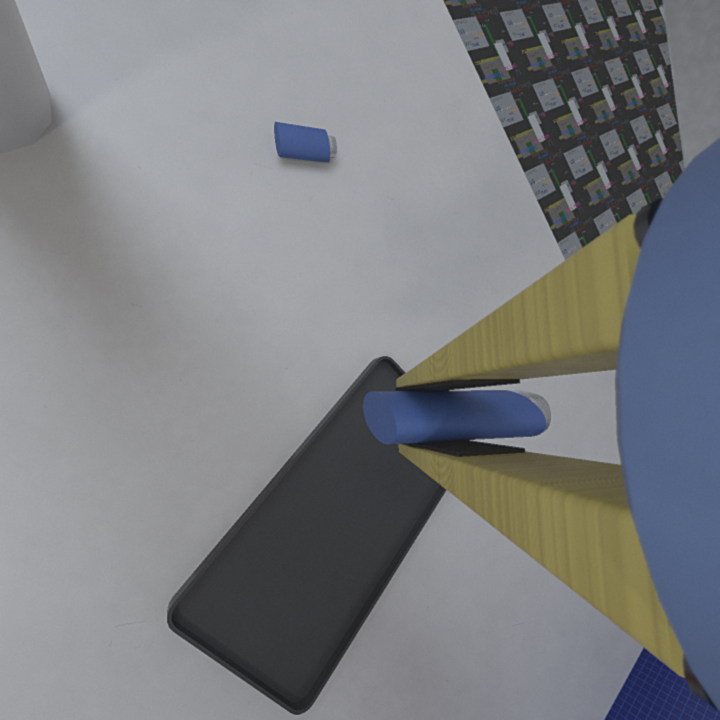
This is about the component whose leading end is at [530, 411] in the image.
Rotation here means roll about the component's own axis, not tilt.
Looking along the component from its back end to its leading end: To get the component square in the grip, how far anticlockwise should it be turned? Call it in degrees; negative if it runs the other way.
13

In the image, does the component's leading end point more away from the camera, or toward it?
away

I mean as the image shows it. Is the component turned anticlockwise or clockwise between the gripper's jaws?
clockwise
